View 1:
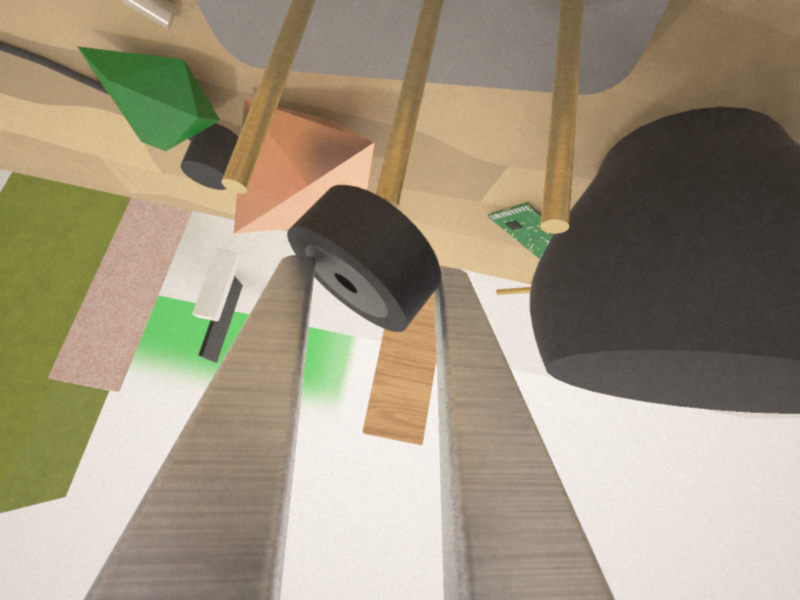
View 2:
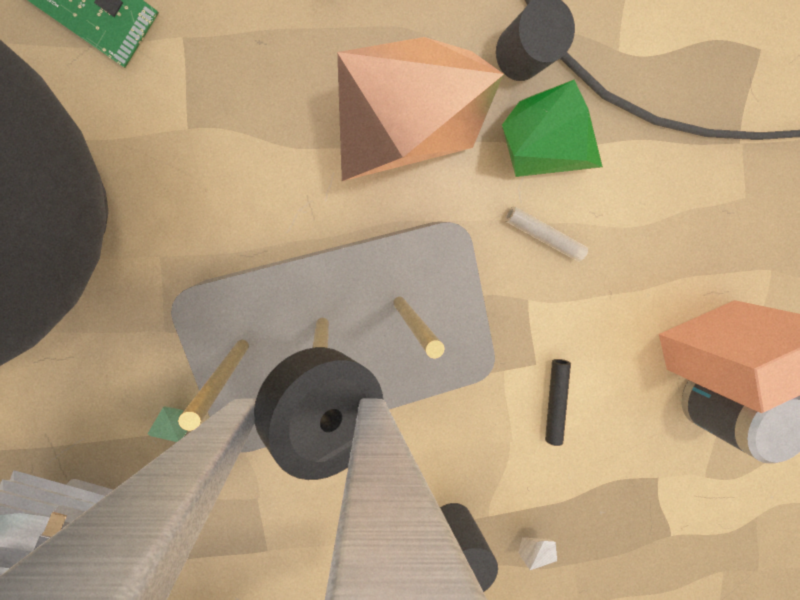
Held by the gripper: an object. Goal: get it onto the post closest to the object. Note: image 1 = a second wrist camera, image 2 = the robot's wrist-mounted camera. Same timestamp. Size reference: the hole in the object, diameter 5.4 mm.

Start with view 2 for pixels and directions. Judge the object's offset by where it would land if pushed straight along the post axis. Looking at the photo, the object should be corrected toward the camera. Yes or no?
Yes
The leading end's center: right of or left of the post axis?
Left
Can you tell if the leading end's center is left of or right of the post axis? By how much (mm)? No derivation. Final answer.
Left, 1.0 mm
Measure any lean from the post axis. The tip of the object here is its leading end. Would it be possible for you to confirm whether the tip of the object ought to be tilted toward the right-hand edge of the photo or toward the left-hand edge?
It ought to be tilted toward the right-hand edge.
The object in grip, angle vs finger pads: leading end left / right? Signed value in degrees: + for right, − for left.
-35
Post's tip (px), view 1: (385, 205)
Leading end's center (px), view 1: (384, 239)
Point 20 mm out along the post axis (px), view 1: (363, 300)
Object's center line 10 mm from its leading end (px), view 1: (350, 277)
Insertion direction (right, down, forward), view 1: [0.19, -0.93, 0.31]
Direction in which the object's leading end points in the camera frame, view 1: [0.59, -0.74, 0.33]
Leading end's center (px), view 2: (310, 400)
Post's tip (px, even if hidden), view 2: (316, 384)
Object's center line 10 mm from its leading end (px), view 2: (328, 418)
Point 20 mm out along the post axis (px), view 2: (312, 422)
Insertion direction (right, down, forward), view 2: [-0.16, -0.19, 0.97]
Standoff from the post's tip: 7.7 mm
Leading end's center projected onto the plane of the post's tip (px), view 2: (312, 387)
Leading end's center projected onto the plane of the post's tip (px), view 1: (392, 204)
